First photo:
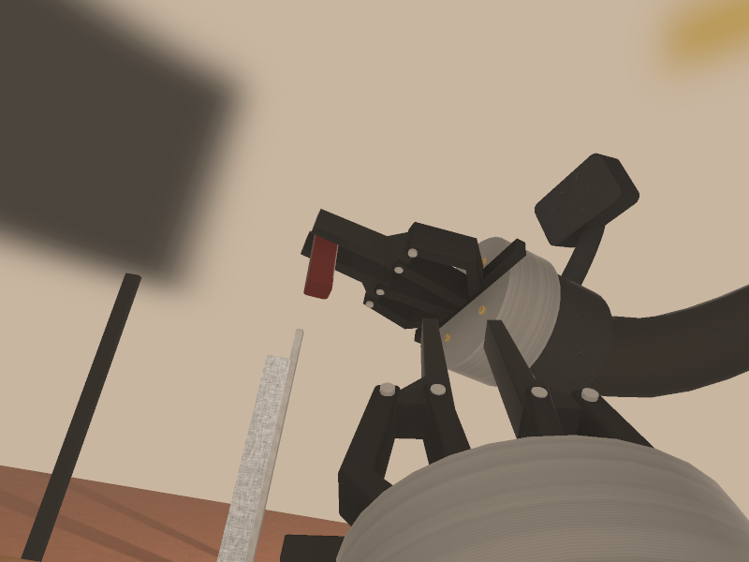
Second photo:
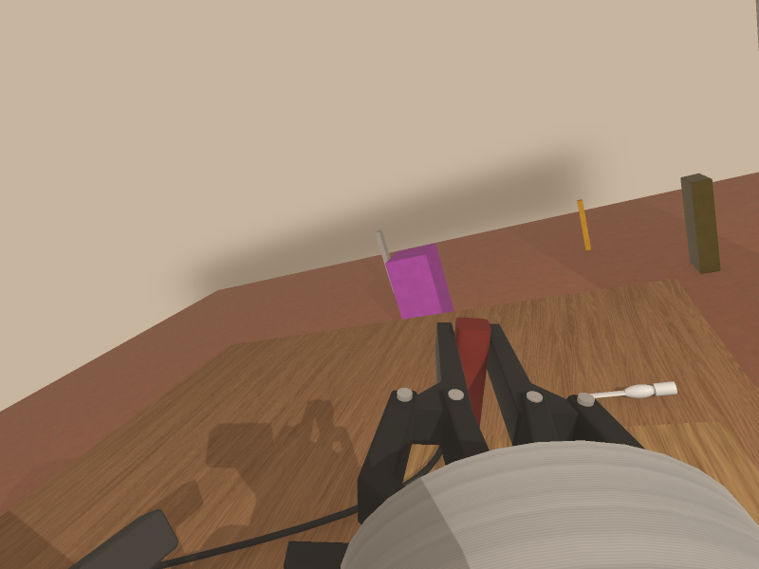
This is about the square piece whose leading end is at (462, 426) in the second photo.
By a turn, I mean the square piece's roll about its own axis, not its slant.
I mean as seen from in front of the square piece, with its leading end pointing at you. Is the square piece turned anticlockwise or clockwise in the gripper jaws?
anticlockwise
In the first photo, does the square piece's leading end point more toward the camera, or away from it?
toward
